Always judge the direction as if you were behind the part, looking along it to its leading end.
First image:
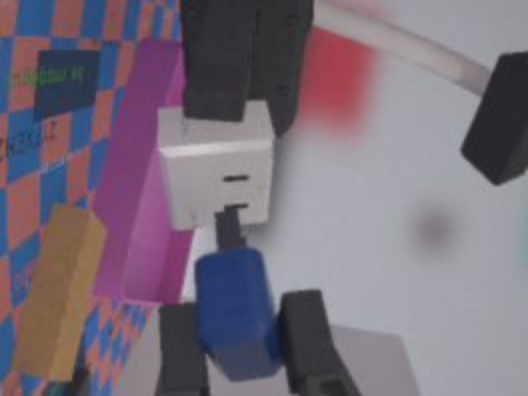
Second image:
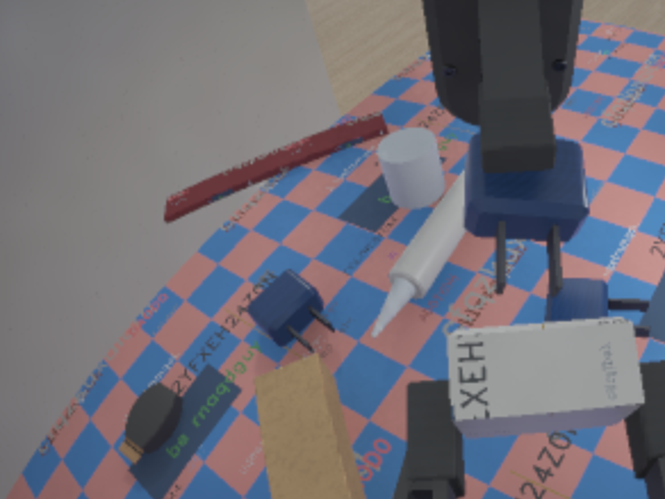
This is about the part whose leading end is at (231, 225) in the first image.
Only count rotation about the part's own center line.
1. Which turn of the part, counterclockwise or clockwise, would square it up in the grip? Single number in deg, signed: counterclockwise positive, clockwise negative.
-11
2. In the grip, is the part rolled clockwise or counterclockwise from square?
Counterclockwise
